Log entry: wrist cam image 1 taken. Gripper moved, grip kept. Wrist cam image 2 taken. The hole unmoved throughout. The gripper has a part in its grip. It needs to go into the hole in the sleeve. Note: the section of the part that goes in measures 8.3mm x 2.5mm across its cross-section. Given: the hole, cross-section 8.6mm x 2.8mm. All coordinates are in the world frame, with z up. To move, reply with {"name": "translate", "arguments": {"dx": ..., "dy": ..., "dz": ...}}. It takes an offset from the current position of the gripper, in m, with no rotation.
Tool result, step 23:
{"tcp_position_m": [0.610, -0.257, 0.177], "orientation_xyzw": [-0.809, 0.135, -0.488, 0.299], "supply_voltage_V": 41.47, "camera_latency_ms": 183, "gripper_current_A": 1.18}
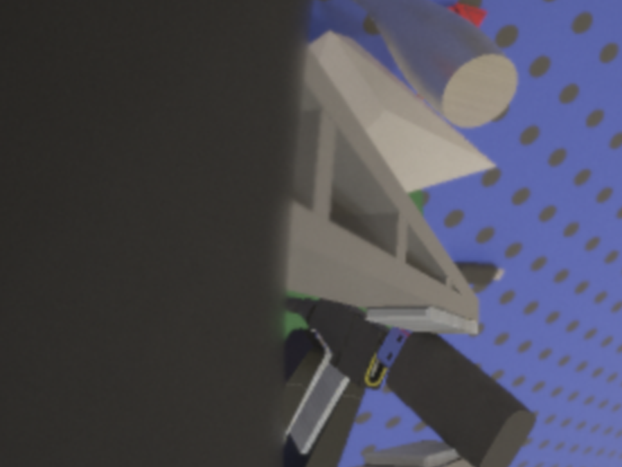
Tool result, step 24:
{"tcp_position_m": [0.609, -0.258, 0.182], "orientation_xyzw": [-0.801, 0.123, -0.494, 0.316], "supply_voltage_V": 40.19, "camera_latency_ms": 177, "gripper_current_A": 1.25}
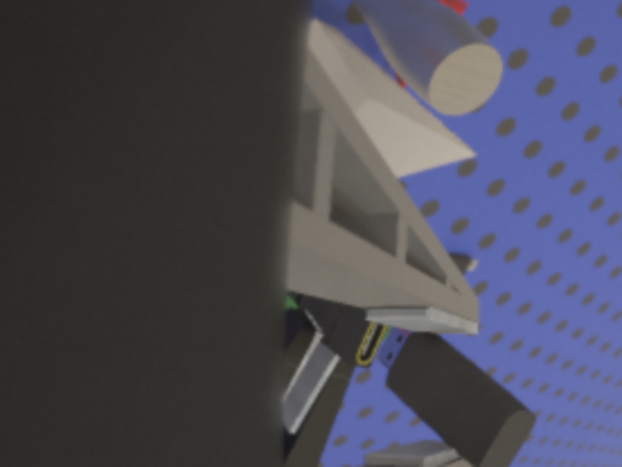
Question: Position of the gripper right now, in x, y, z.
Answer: [0.609, -0.258, 0.182]

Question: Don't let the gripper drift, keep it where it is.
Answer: {"name": "translate", "arguments": {"dx": 0.000, "dy": 0.000, "dz": 0.000}}

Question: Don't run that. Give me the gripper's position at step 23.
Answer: [0.610, -0.257, 0.177]
